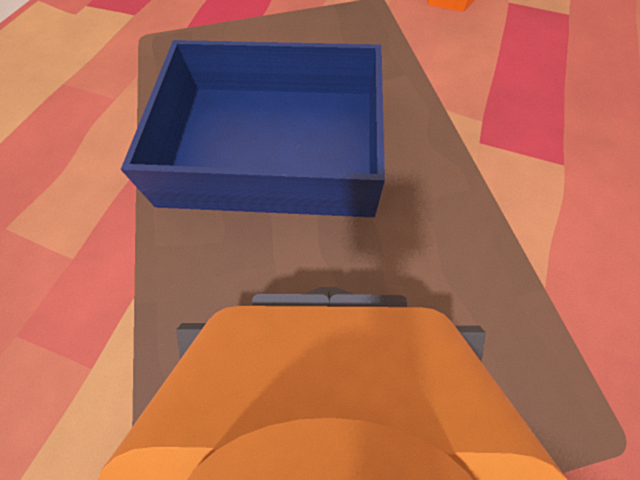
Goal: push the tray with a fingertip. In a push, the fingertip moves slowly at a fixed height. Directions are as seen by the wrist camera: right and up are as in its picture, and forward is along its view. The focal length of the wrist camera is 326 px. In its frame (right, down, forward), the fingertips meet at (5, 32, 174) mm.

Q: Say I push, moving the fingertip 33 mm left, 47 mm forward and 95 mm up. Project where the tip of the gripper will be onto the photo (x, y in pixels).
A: (278, 146)

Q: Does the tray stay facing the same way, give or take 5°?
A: Yes.

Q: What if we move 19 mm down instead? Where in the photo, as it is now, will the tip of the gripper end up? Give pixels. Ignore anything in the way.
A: (328, 337)

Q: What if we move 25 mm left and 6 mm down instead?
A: (281, 312)

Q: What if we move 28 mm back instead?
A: (330, 312)

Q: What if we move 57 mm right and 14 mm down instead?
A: (435, 327)
